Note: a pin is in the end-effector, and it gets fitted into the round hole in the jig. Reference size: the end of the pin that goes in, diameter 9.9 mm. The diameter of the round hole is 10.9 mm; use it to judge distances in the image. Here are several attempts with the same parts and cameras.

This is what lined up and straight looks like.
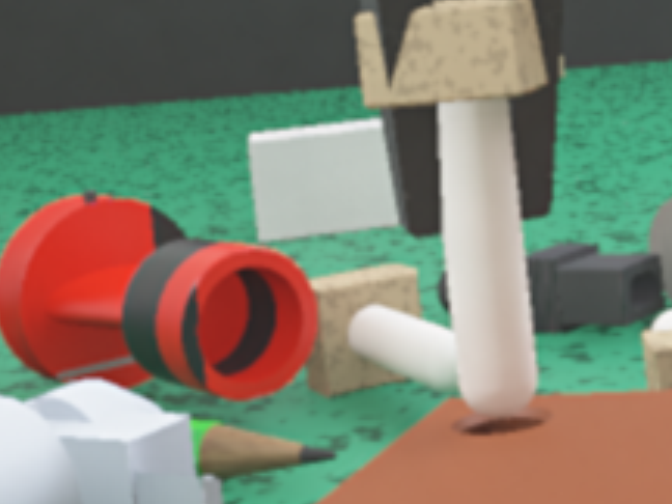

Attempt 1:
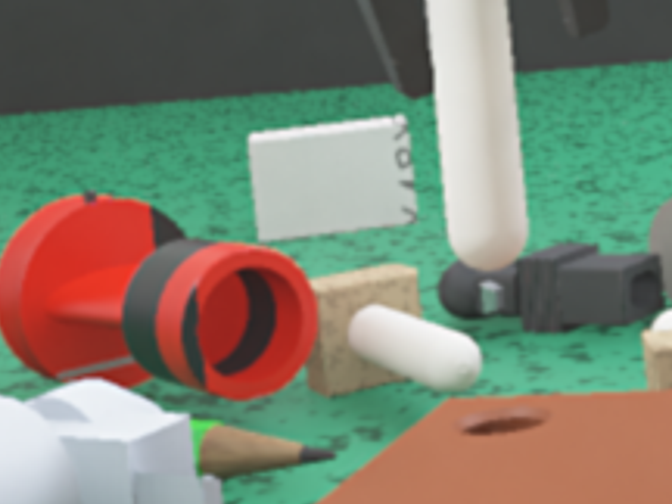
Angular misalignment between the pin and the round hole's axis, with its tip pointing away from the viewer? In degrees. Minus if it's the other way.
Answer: -5.6
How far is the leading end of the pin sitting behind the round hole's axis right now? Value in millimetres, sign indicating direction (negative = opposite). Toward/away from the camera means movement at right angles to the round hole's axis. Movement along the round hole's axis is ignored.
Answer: -3.1
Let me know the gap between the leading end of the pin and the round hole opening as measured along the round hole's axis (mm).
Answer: 19.8

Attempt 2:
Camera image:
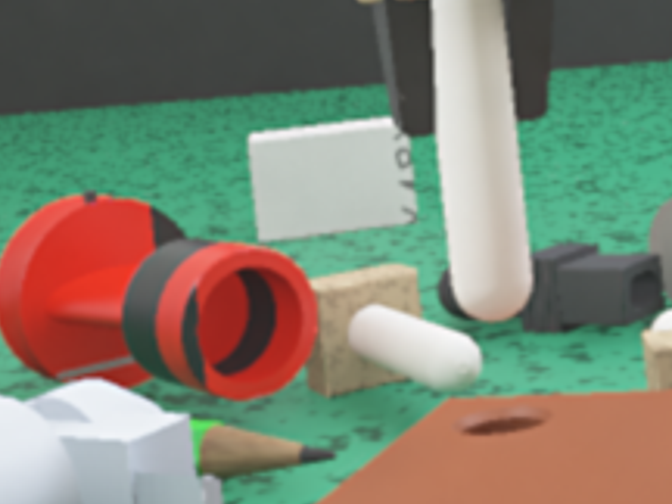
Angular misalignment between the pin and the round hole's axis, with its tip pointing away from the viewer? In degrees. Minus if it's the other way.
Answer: -2.4
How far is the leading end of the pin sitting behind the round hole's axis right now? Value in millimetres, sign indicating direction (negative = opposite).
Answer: -2.3
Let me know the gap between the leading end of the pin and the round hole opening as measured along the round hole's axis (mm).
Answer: 13.3

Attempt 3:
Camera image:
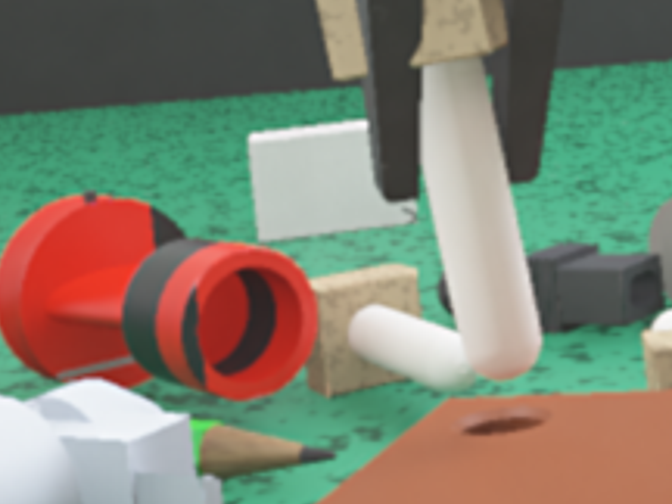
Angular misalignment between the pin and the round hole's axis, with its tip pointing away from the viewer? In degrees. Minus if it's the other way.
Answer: 1.8
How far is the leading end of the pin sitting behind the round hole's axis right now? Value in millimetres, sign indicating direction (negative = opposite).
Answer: -4.5
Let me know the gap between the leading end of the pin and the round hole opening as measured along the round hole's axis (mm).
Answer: 6.3

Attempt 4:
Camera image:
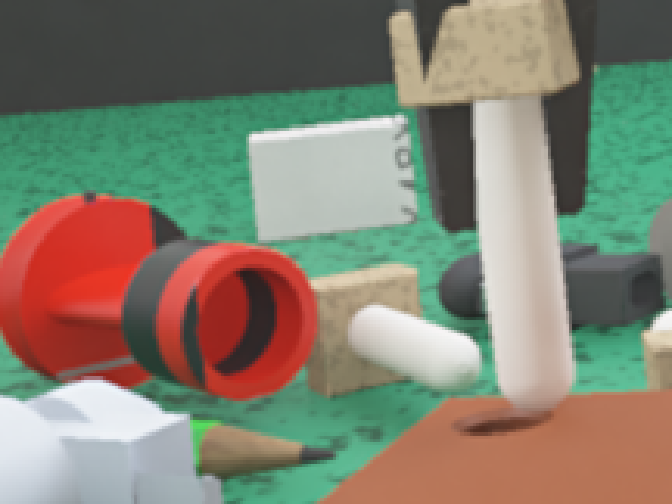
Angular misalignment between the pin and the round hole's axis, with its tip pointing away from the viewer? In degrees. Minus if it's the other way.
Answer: 0.5
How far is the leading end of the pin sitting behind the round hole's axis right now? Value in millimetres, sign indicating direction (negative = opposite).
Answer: 2.4
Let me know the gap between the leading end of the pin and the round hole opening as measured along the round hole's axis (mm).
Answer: 0.2

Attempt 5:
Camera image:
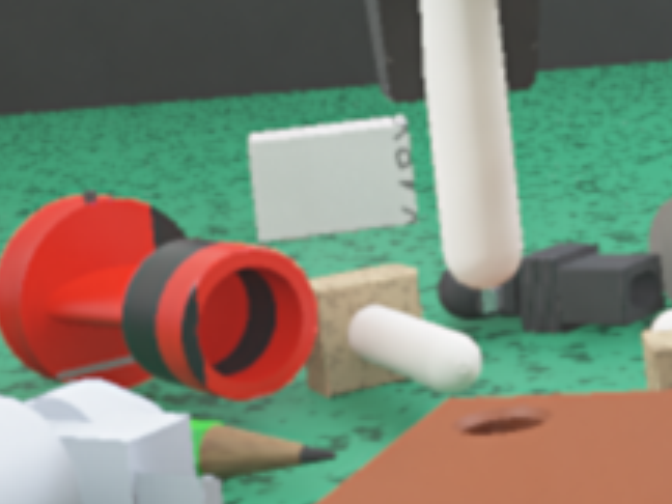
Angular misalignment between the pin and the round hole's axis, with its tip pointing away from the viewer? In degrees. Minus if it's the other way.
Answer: 0.0
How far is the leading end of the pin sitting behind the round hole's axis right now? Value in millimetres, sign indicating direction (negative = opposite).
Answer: -0.1
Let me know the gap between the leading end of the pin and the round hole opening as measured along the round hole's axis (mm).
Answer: 17.1
